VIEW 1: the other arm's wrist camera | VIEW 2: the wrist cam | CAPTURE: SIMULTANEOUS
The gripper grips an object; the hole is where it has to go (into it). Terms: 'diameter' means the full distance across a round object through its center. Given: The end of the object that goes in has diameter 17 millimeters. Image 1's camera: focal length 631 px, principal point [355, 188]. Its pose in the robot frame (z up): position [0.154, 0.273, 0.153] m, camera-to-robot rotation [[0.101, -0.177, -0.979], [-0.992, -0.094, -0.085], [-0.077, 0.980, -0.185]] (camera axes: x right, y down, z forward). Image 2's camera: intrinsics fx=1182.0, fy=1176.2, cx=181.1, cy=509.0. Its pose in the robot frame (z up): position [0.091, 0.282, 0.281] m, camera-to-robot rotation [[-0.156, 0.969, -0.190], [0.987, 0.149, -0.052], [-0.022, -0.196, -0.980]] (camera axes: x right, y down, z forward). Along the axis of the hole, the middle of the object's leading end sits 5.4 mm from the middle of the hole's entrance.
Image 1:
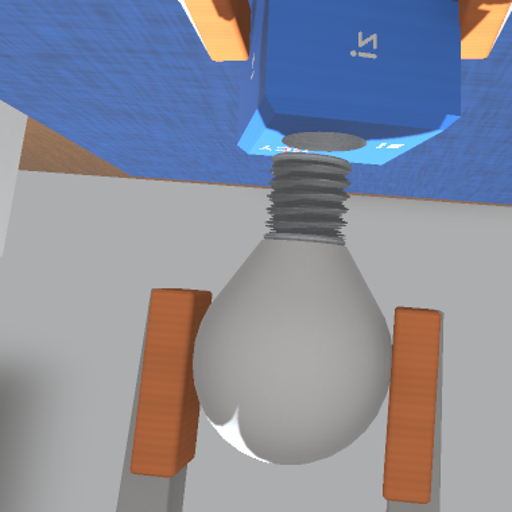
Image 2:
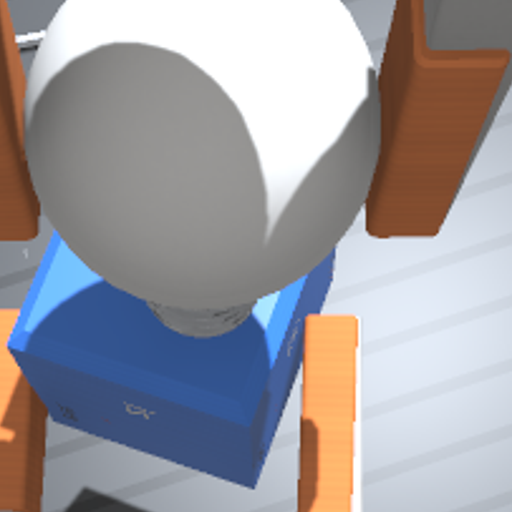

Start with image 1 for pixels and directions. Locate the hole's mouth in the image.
[324, 142]

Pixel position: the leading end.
[311, 160]

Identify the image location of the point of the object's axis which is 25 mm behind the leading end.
[300, 283]

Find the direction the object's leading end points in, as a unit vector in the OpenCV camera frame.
[0.08, -0.99, 0.14]

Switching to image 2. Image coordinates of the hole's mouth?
[192, 256]

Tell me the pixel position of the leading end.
[202, 284]

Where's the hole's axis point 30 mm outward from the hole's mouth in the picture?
[175, 151]

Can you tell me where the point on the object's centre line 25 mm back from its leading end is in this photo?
[202, 196]

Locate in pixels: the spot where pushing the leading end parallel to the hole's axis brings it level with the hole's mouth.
[204, 299]

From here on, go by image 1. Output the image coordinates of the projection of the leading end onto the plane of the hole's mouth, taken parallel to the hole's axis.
[312, 134]

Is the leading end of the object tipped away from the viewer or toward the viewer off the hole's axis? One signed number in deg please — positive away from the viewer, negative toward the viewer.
-2

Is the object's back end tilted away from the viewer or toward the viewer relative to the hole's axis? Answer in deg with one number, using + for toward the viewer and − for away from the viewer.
-2

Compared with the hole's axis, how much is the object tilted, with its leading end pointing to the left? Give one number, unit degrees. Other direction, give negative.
-3

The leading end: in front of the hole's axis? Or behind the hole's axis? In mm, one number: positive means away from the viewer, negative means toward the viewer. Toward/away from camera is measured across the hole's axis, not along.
-6.6

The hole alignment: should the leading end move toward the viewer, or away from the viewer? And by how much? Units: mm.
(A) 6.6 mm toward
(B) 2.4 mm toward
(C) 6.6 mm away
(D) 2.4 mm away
C

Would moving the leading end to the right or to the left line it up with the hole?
Right
